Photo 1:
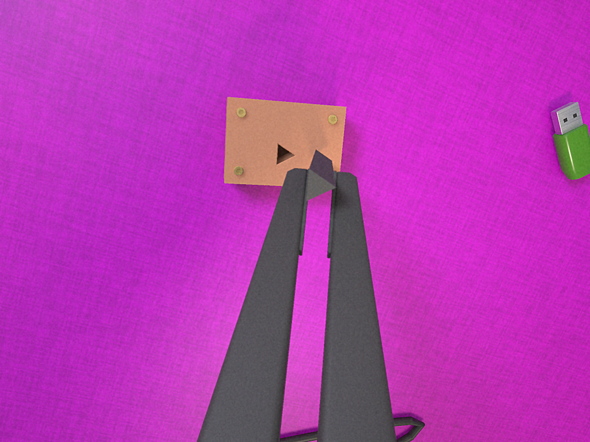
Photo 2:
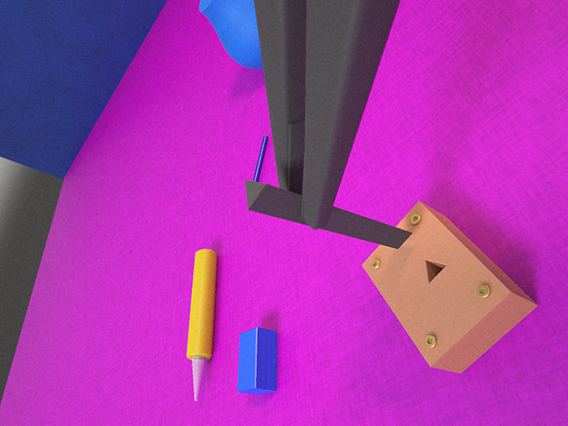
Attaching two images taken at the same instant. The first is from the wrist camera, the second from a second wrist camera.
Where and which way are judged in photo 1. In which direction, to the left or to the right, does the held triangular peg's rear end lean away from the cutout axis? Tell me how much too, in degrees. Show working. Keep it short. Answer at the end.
Tip at (320, 159)
50 mm back along its center line: (318, 174)
If it were straight, that would be at (357, 177)
The difference has a component of 38.1 px to the left
At about 3.27 px/mm, that's 38.1 / 3.27 = 11.7 mm
Its rear end leans asin(11.7 / 50) = 14° that way, so its tip points to the right
Final answer: 14° left

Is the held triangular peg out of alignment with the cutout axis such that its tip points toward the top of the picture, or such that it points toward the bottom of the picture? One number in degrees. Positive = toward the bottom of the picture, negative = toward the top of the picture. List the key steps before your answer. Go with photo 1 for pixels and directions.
Tip at (320, 159)
50 mm back along its center line: (318, 174)
If it were straight, that would be at (357, 177)
The difference has a component of 3.9 px toward the top of the picture
At about 3.35 px/mm, that's 3.9 / 3.35 = 1.2 mm
Its rear end leans asin(1.2 / 50) = 1° that way, so its tip points toward the bottom of the picture
Final answer: +1

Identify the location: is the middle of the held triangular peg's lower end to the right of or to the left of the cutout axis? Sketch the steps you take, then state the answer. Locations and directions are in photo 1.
Tip at (320, 159), cutout at (283, 154)
Gap along the axis ≈ 6.2 mm
Pushed straight in, it lands at (317, 158)
Its miss has a component of 33.9 px to the right
Scale that way ≈ 2.36 px/mm
Offset = 33.9 / 2.36 = 14.4 mm
Final answer: Right

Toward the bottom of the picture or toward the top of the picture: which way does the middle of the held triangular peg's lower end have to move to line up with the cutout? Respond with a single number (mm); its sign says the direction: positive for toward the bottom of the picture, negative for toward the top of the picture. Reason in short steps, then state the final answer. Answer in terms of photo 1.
Tip at (320, 159), cutout at (283, 154)
Gap along the axis ≈ 6.2 mm
Pushed straight in, it lands at (317, 158)
Its miss has a component of 3.9 px toward the bottom of the picture
Scale that way ≈ 2.41 px/mm
Offset = 3.9 / 2.41 = 1.6 mm
Final answer: -1.6

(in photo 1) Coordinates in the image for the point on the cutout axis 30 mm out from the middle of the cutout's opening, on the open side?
(295, 163)

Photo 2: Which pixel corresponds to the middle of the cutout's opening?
(433, 269)

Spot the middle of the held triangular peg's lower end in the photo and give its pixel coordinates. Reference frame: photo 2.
(401, 236)

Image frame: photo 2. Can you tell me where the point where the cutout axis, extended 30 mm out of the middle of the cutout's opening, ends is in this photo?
(377, 243)

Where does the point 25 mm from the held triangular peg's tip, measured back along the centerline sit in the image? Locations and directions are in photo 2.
(364, 225)

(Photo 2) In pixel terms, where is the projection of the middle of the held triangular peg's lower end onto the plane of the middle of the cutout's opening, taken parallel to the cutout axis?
(411, 241)

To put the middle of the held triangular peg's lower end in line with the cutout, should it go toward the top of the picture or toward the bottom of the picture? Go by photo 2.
Down

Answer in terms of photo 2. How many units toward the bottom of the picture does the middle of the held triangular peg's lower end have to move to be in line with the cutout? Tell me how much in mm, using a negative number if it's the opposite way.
+5.4

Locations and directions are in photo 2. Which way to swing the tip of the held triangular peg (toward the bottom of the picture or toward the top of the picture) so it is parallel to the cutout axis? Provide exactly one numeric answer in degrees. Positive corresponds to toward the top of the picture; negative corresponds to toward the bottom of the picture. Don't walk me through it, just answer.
-5

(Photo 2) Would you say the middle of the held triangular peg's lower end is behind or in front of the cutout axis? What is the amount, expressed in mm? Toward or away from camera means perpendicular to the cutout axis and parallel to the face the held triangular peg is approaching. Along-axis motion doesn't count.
13.4 mm behind

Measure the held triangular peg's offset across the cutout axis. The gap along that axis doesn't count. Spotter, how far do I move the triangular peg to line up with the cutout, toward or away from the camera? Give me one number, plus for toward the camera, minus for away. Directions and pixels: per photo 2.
+13.4 mm
